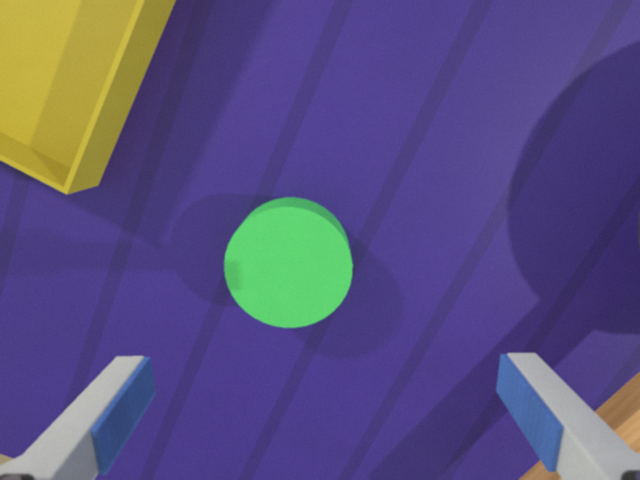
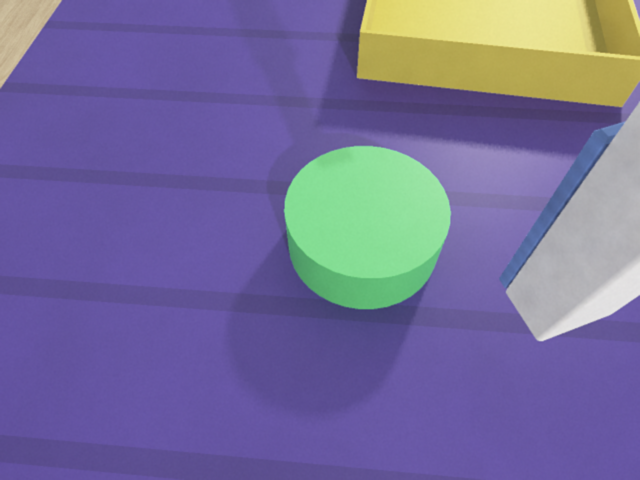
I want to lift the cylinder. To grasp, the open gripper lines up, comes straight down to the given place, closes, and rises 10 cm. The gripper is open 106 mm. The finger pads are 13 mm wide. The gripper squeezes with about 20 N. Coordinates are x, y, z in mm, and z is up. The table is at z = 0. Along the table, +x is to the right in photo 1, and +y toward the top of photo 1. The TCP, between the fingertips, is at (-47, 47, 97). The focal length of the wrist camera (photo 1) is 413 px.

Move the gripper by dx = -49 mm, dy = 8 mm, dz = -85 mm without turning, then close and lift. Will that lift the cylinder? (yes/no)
no
